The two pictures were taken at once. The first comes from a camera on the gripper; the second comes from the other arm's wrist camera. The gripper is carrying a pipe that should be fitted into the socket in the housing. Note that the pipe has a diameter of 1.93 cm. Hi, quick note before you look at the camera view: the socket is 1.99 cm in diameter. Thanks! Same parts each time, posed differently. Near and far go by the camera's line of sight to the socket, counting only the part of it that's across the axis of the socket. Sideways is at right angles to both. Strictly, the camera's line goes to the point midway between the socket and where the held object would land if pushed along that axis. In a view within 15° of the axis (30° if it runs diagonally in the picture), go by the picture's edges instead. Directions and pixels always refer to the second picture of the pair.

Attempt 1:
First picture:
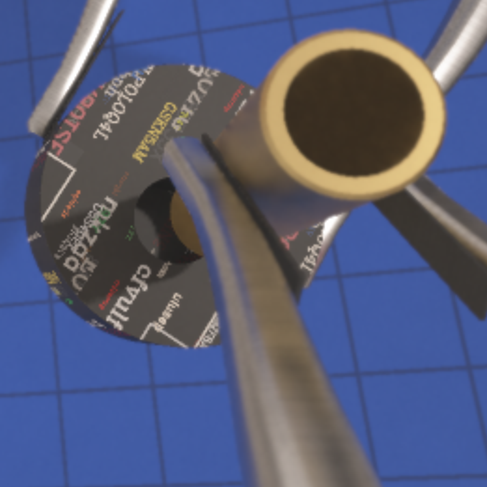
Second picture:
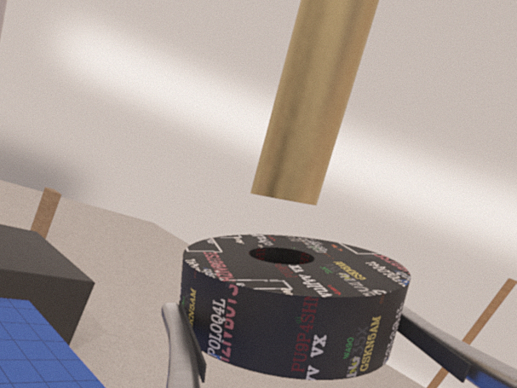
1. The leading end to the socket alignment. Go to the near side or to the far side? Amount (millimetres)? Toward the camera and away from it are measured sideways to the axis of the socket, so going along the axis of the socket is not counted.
2 mm to the far side
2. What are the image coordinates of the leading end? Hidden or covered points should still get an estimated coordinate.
[282, 199]
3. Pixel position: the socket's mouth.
[280, 255]
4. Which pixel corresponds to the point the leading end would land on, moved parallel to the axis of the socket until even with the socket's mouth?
[273, 256]

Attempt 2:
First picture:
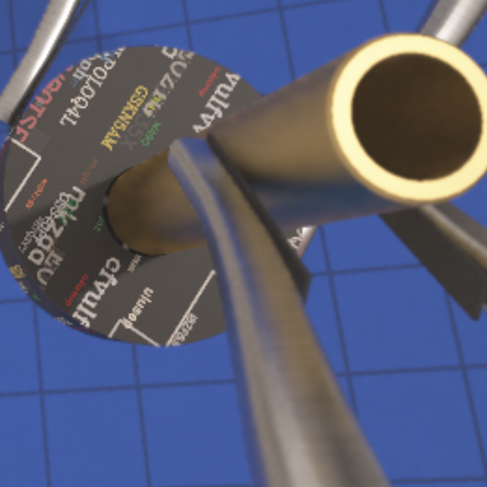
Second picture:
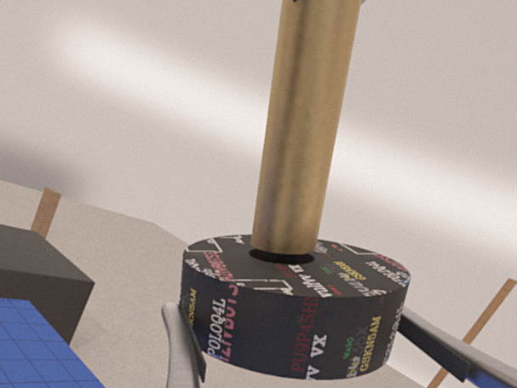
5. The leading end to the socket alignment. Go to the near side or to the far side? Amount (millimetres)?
0 mm
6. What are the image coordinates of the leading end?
[282, 245]
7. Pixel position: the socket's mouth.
[280, 255]
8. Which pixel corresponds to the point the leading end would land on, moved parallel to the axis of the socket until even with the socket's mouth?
[280, 255]

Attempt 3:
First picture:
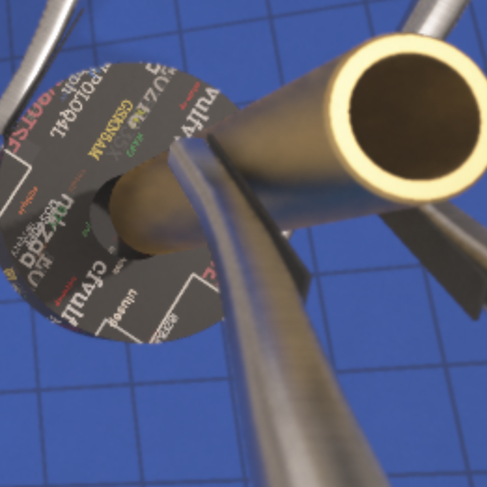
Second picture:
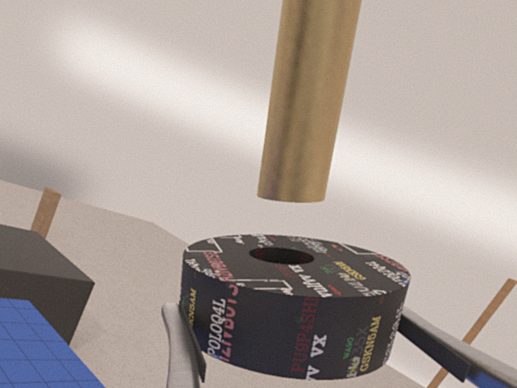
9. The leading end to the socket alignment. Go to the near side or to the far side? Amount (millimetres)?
0 mm
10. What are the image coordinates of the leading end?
[289, 197]
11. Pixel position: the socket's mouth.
[280, 255]
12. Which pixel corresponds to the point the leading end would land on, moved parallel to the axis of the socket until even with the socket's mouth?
[280, 255]

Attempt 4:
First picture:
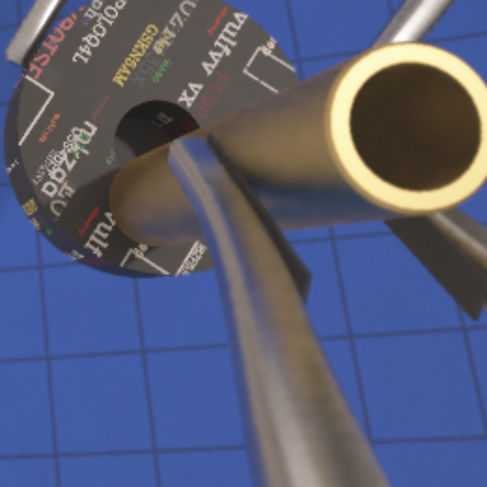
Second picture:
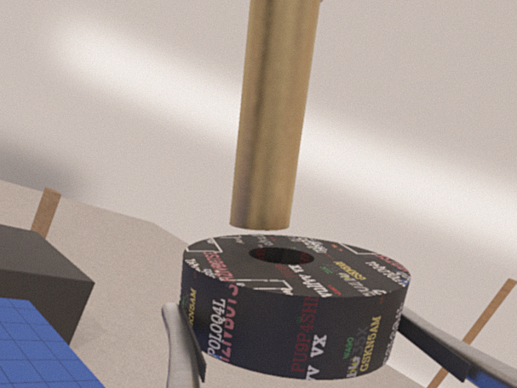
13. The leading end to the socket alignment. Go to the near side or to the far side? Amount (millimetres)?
11 mm to the near side
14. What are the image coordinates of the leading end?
[258, 225]
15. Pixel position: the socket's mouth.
[280, 255]
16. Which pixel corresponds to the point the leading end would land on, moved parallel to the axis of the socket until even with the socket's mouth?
[256, 244]

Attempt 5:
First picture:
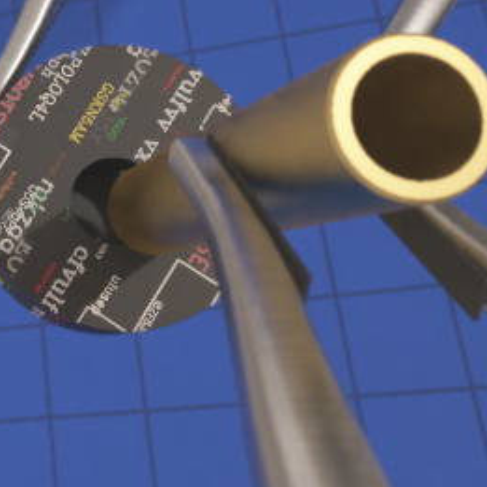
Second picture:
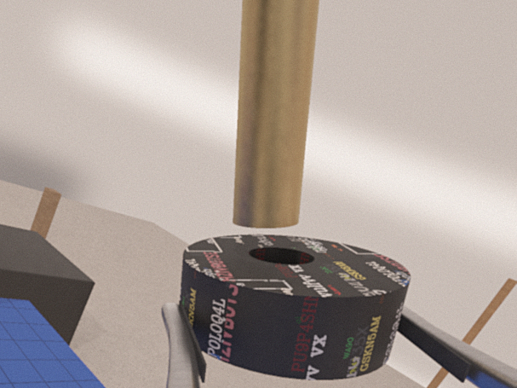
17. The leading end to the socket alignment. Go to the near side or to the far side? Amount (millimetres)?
2 mm to the far side
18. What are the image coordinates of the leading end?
[264, 222]
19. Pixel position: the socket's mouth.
[280, 255]
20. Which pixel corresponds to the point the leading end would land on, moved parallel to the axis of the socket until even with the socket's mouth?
[260, 255]
